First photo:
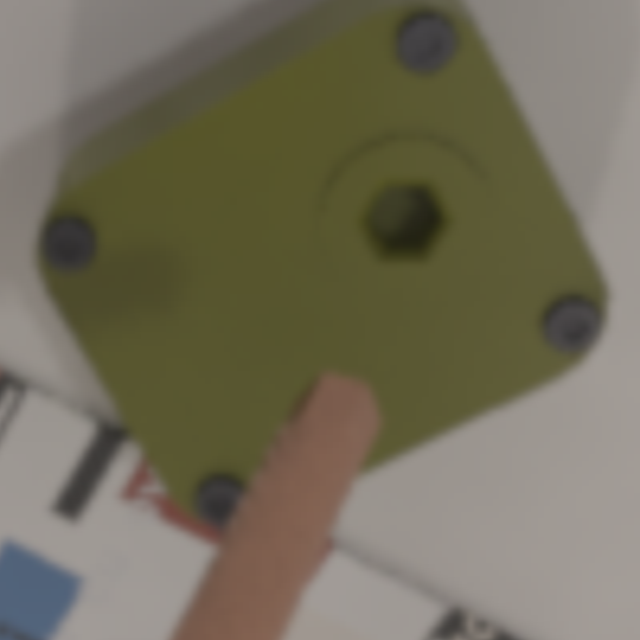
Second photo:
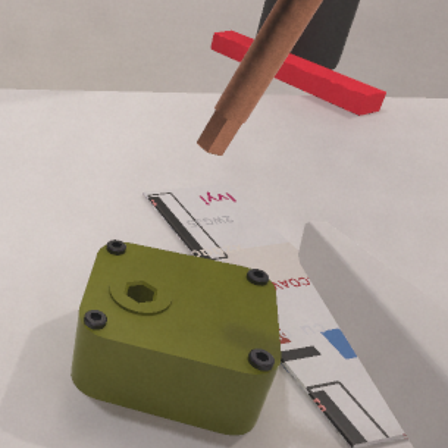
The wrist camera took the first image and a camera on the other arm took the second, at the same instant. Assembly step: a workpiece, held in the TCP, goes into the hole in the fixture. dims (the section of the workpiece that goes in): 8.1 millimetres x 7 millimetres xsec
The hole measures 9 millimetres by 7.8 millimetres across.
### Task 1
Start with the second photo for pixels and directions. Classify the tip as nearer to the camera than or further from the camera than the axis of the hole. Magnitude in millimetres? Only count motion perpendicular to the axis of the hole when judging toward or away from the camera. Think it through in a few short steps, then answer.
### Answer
The second photo: tip at (209, 147), hole at (140, 291)
The first photo: tip at (339, 408), hole at (404, 221)
Let g be the gap along the axis, d the offset away from the second photo's camera, and s the offset to the right in the second photo
s ≈ 9.6 mm
In the second photo it looks 38.9 mm out along the axis: 0.77 g + 0.63 d - 0.02 s = 38.9
In the first photo it looks 15.2 mm out along the axis: 0.26 g + 0.94 d + 0.22 s = 15.2
Solving: g = 50.9 mm, d = -0.2 mm
=> Nearer, 0.2 mm
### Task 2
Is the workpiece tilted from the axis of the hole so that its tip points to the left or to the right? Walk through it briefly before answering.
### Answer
Tip at (209, 147)
30 mm back along its center line: (276, 38)
If it were straight, that would be at (238, 28)
The difference has a component of 39.8 px to the right
At about 4.76 px/mm, that's 39.8 / 4.76 = 8.4 mm
Its rear end leans asin(8.4 / 30) = 16° that way, so its tip points to the left
=> Left
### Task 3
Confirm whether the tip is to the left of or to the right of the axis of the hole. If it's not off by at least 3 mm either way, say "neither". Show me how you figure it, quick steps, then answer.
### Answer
Tip at (209, 147), hole at (140, 291)
Gap along the axis ≈ 50.6 mm
Pushed straight in, it lands at (173, 299)
Its miss has a component of 33.1 px to the right
Scale that way ≈ 3.47 px/mm
Offset = 33.1 / 3.47 = 9.5 mm
=> Right
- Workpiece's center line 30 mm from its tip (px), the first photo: (258, 573)
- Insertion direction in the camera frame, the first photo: [0.16, -0.43, 0.89]
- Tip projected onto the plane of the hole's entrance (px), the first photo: (325, 259)
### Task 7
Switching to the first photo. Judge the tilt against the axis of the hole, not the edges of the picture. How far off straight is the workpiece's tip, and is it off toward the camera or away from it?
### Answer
6°, toward the camera
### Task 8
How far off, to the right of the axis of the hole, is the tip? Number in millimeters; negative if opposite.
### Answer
-9.2
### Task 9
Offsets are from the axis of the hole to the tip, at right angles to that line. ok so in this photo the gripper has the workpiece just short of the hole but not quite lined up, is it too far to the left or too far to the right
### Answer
too far to the left
